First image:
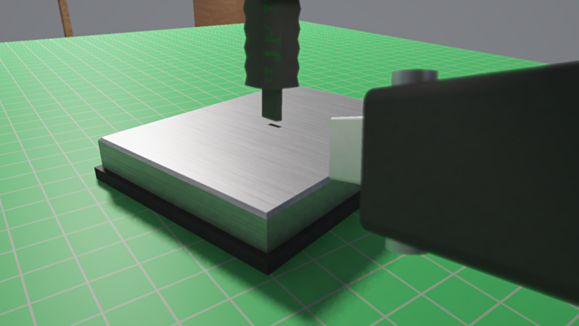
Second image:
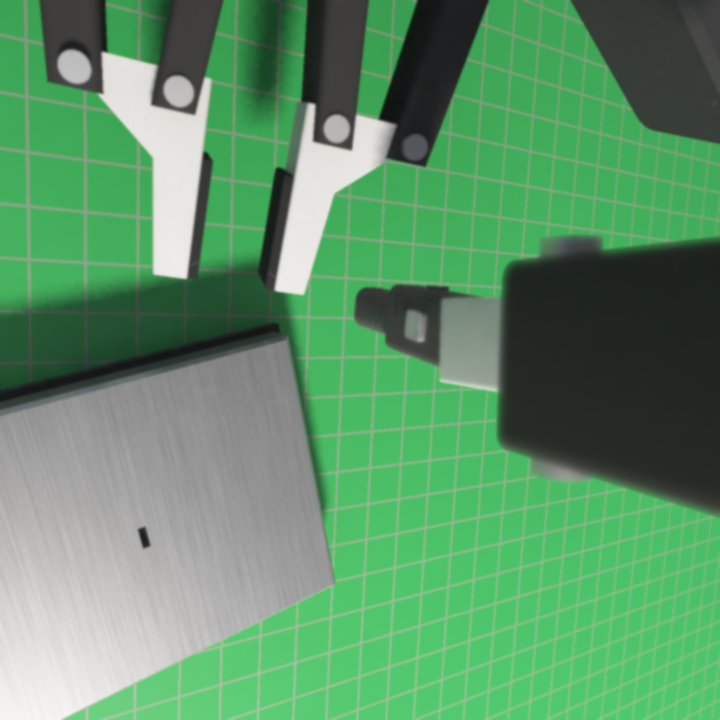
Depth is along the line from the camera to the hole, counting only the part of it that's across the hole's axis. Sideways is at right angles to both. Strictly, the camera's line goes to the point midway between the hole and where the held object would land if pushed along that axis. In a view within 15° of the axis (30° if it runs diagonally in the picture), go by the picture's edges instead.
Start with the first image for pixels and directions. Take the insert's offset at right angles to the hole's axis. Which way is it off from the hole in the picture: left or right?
Left
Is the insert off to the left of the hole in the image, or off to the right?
It's off to the left.
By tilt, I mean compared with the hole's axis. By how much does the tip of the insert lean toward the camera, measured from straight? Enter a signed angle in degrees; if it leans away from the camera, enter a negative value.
6°
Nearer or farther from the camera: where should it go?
farther
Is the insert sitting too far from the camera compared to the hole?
No
